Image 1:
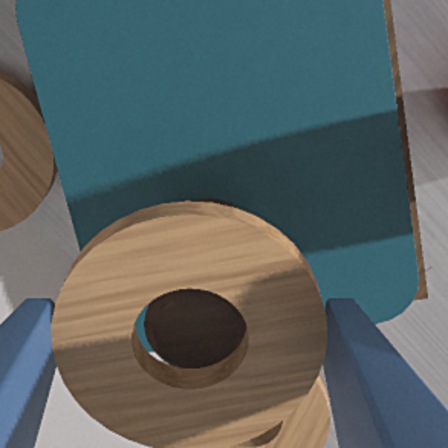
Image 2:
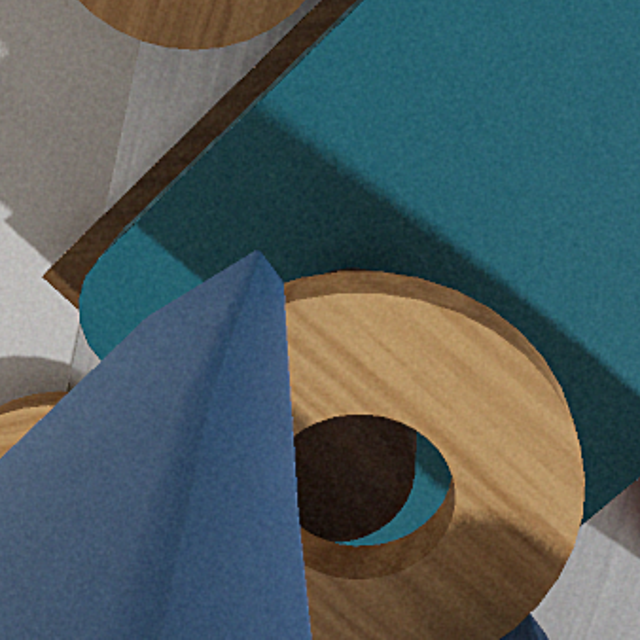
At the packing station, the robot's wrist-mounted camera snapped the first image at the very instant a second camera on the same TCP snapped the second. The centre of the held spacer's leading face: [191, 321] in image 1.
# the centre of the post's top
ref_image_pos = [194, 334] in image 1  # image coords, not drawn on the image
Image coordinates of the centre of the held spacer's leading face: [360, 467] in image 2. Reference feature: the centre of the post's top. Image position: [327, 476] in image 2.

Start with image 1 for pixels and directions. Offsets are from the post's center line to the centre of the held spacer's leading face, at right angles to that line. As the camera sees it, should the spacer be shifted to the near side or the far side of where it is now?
the far side

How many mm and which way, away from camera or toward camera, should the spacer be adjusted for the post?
5 mm away from the camera.

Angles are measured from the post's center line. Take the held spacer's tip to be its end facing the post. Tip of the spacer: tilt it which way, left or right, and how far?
5° to the right

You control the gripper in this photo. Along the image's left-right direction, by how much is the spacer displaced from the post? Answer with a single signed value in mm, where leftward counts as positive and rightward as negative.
+1 mm
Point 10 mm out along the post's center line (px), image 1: [188, 372]
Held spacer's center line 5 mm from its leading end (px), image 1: [190, 339]
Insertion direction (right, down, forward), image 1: [0.06, -0.26, 0.96]
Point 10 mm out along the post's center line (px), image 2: [317, 532]
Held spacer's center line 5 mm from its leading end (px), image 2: [359, 498]
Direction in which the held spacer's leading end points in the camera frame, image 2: [-0.02, -0.27, 0.96]
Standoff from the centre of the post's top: 3 mm
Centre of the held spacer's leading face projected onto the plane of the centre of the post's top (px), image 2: [362, 453]
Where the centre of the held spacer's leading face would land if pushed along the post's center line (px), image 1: [192, 311]
